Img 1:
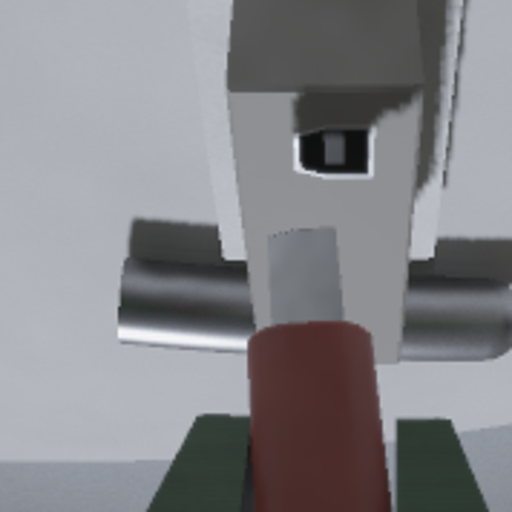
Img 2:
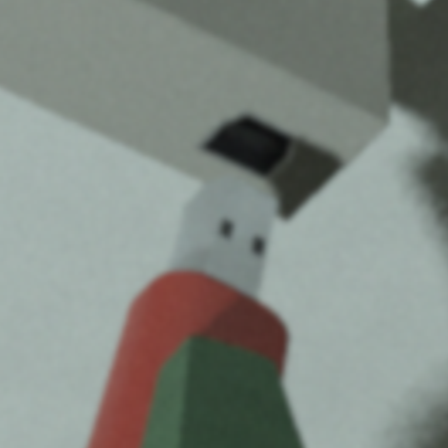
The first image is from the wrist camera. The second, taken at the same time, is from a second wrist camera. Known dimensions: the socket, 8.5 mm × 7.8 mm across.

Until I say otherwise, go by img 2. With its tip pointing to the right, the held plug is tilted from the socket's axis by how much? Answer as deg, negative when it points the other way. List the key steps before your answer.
Tip at (236, 202)
10 mm back along its center line: (214, 297)
If it were straight, that would be at (226, 298)
The difference has a component of 12.0 px to the left
At about 10.74 px/mm, that's 12.0 / 10.74 = 1.1 mm
Its back end leans asin(1.1 / 10) = 6° that way, so its tip points to the right
=> 6

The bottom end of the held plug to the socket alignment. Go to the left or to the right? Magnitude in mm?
right, 1.0 mm

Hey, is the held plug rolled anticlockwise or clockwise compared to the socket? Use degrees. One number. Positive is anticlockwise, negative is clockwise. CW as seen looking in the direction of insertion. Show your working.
Across its tip, its midline runs from (202, 184) to (270, 220)
Matched to the socket, that would run from (203, 183) to (269, 221)
So it's rolled about 2° anticlockwise
=> 2

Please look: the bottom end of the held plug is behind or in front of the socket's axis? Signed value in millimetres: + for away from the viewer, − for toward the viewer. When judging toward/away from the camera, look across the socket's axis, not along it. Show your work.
Img 2: tip at (236, 202), socket at (251, 144)
Img 1: tip at (303, 245), socket at (334, 152)
Let g be the gap along the axis, d the offset away from img 2's camera, and s the offset to the right in img 2
s ≈ -1.0 mm
In img 2 it looks 5.6 mm out along the axis: 0.79 g + 0.62 d = 5.6
In img 1 it looks 10.2 mm out along the axis: 0.79 g - 0.28 d - 0.55 s = 10.2
Solving: g = 10.6 mm, d = -4.5 mm
=> -4.5
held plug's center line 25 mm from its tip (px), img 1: (320, 465)
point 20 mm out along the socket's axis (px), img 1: (337, 306)
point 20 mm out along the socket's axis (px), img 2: (234, 321)
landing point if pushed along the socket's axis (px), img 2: (245, 116)
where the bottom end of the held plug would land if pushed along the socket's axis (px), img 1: (303, 168)

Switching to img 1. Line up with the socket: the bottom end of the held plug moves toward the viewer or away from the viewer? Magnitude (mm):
toward, 3.0 mm

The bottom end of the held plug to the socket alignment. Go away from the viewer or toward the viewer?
toward
